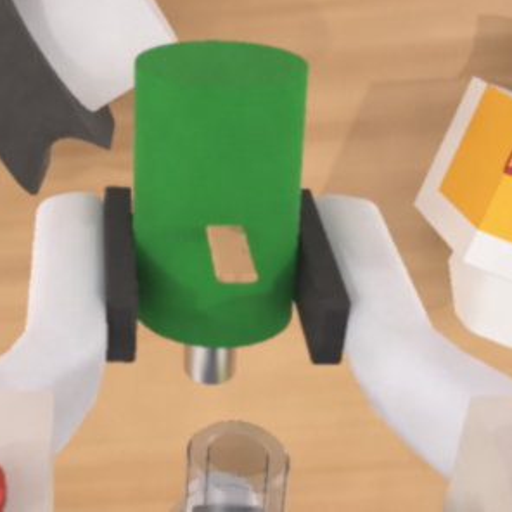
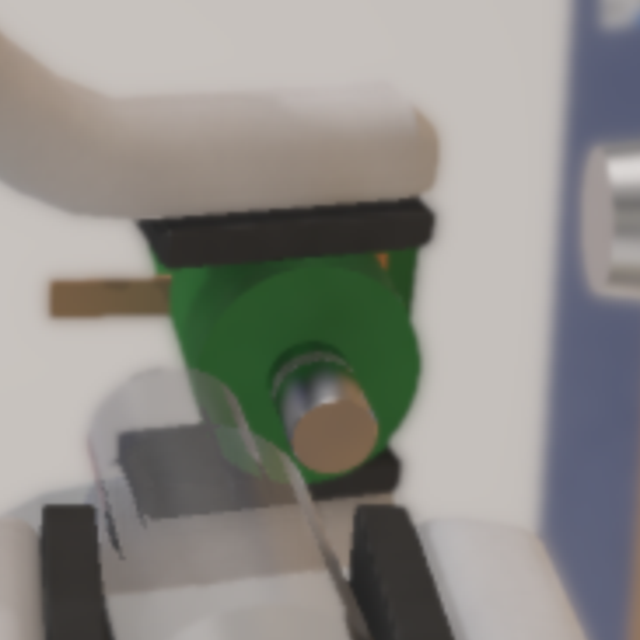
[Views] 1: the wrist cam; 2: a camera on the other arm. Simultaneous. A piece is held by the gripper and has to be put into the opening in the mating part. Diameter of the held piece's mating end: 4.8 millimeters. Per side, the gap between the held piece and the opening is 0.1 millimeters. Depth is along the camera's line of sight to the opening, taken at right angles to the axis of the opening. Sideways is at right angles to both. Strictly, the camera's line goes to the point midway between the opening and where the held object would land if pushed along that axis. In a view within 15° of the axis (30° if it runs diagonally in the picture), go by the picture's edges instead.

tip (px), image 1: (209, 369)
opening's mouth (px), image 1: (238, 452)
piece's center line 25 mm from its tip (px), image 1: (218, 111)
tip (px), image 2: (334, 437)
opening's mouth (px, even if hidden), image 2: (163, 431)
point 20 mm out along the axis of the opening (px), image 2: (108, 263)
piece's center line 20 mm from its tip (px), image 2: (264, 275)
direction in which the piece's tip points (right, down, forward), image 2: [0.06, 0.44, -0.90]
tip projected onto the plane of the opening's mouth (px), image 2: (338, 446)
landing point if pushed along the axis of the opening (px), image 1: (208, 377)
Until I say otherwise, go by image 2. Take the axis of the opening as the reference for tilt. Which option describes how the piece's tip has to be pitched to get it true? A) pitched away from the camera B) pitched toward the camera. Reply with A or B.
A
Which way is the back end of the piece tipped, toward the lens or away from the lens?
Away from the lens
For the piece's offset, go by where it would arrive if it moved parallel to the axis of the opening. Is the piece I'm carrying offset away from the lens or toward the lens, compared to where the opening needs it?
It's offset away from the lens.
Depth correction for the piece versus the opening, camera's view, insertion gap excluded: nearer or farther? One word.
nearer
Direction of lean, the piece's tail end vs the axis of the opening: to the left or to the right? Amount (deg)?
right, 1.3°
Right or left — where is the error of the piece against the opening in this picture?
Right
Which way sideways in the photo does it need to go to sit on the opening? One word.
left
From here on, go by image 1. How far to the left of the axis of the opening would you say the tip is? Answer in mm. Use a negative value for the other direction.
3
